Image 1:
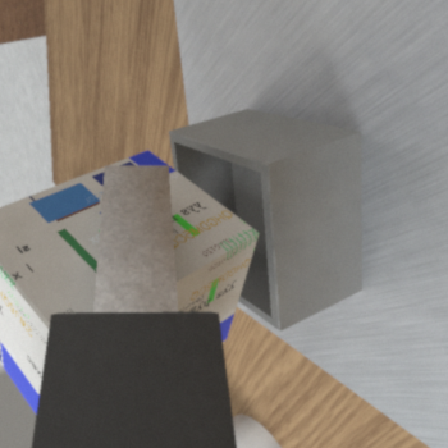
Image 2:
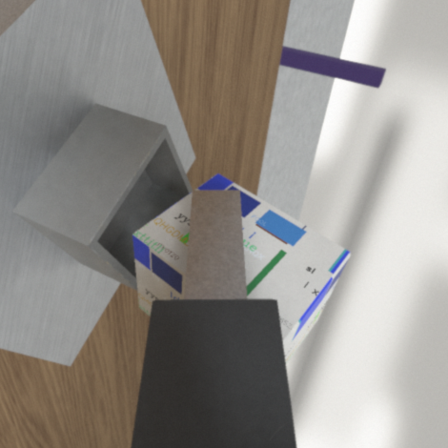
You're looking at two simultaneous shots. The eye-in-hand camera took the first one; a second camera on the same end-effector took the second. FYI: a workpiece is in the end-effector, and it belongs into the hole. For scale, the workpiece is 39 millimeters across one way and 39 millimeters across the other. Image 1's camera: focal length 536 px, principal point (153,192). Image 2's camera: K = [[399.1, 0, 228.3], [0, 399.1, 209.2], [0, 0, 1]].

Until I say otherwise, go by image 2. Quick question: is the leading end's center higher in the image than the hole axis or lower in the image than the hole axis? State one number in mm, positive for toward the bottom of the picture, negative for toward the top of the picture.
5
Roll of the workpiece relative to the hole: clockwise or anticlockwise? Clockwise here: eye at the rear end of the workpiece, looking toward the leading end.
Clockwise
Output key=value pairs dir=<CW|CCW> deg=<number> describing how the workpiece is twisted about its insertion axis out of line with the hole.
dir=CW deg=22
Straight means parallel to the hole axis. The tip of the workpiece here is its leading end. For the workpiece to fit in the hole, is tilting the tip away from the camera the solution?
No
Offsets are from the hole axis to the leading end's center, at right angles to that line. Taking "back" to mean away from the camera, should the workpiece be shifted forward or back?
back
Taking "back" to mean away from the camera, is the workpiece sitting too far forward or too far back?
too far forward
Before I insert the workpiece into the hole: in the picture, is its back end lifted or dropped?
Dropped
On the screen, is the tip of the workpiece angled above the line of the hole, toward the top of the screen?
Yes
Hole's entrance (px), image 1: (219,224)
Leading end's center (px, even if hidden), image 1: (189,244)
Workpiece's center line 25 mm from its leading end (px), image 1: (115,285)
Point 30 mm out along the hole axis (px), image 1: (126,259)
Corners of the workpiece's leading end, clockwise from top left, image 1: (151,152), (258,232), (226,335), (138,253)
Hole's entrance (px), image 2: (152,215)
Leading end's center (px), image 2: (177,240)
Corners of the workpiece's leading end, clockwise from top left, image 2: (132,233), (215,174), (207,245), (139,304)
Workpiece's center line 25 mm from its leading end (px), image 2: (232,280)
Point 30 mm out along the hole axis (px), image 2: (225,245)
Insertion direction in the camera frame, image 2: [-0.89, -0.33, 0.31]
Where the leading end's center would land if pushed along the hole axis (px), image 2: (145,227)
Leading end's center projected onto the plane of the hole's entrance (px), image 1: (229,228)
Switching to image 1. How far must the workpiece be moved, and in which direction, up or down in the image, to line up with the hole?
2 mm up
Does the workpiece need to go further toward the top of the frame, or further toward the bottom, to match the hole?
Further toward the top
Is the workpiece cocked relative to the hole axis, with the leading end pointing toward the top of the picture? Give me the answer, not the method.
Yes
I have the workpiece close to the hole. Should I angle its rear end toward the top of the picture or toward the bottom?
Top
